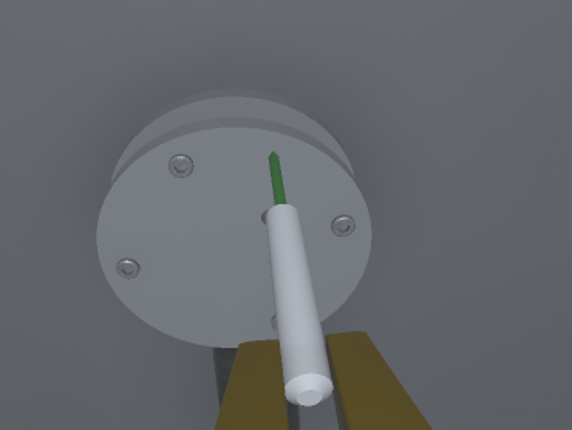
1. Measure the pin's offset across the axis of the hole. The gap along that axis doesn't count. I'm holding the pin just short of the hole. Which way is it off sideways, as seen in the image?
Right.
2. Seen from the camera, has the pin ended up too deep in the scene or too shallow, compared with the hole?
Too shallow
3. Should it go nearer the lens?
No
